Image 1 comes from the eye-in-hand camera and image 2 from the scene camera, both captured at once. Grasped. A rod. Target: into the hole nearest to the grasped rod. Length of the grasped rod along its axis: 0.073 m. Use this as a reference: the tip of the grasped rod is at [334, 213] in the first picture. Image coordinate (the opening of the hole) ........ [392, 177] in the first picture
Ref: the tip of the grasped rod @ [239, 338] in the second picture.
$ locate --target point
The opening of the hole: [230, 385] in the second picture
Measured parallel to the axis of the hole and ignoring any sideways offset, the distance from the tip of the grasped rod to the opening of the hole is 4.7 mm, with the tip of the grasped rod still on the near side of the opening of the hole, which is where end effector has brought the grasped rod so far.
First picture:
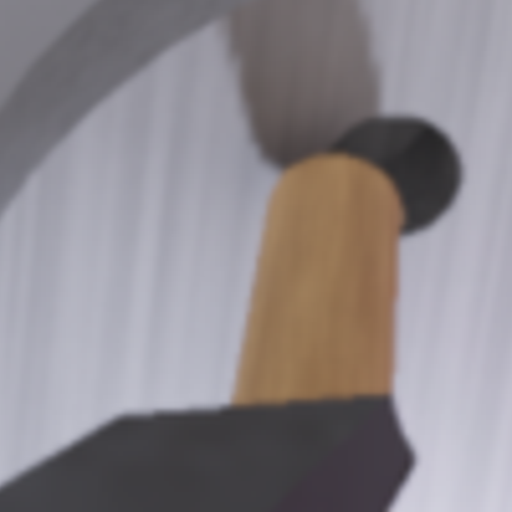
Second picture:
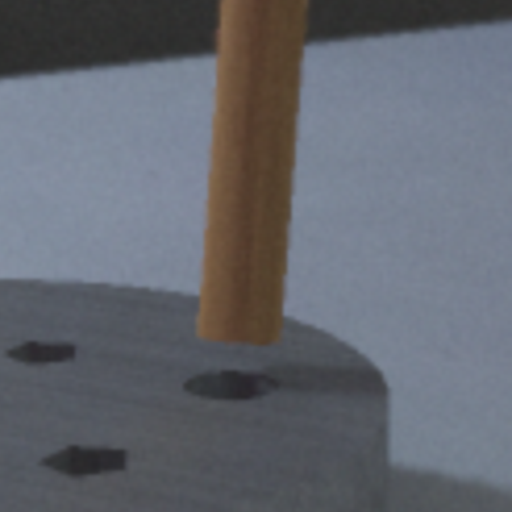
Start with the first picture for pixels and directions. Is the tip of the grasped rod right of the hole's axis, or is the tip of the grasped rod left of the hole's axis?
Left
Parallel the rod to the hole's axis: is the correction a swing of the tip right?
No
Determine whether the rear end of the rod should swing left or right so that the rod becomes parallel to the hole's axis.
Right
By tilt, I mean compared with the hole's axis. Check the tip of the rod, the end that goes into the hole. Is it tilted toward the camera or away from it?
Away from it
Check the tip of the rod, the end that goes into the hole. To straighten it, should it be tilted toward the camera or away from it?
Toward the camera
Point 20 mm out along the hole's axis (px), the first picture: [433, 272]
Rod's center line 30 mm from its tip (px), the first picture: [316, 378]
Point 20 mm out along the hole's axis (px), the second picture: [231, 234]
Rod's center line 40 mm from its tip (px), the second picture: [262, 31]
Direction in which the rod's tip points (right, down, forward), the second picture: [-0.08, 0.99, 0.11]
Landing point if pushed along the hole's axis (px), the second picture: [239, 372]
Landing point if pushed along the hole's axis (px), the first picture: [326, 192]
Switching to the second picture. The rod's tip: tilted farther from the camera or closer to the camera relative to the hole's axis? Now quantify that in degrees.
Closer, 9°
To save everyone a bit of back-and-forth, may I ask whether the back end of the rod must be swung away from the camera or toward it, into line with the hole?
Toward
